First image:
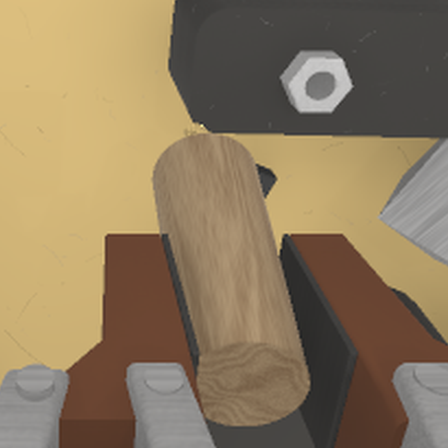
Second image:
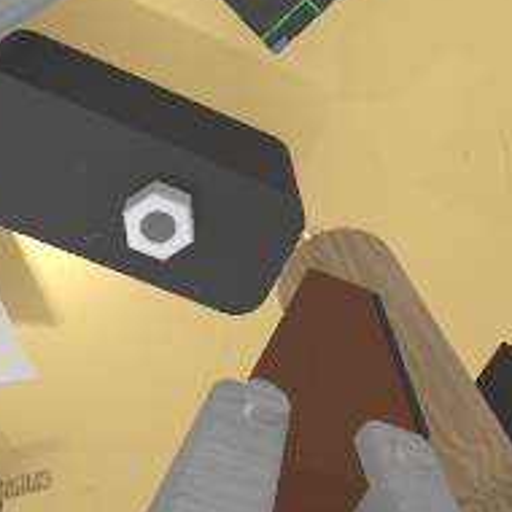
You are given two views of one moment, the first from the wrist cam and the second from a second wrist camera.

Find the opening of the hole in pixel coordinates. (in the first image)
(320, 86)
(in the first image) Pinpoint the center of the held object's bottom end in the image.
(195, 133)
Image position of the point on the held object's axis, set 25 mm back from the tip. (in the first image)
(206, 189)
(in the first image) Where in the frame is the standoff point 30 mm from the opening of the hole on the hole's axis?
(374, 135)
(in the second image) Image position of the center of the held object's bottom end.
(313, 238)
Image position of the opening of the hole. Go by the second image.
(158, 228)
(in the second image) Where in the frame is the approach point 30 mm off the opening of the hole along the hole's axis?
(147, 303)
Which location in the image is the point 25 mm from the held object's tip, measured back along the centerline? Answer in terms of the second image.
(344, 295)
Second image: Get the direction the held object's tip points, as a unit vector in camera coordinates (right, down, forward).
[-0.11, -0.38, 0.92]
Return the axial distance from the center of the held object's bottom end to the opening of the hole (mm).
2.4
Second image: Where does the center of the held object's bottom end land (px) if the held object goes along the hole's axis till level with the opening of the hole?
(312, 233)
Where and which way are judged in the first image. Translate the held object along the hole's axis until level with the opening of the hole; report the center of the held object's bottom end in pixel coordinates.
(193, 129)
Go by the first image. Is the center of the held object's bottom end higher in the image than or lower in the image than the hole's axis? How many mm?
11.4 mm lower
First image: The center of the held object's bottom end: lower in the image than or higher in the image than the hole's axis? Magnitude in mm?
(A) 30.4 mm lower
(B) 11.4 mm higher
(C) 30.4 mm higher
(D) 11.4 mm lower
D
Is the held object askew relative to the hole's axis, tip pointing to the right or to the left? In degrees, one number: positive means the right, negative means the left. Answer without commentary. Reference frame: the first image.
5
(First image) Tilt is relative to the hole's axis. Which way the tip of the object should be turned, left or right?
It should be turned to the left.
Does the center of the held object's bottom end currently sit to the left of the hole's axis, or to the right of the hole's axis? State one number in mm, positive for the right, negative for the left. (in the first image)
-30.1
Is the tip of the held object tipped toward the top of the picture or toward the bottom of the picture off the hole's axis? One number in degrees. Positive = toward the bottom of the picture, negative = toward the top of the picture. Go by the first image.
-5
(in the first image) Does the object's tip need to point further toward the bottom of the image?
Yes
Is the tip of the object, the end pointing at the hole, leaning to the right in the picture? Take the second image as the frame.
No
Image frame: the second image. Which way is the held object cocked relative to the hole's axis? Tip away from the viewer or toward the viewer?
away
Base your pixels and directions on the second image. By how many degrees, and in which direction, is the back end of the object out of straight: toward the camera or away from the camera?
2°, toward the camera
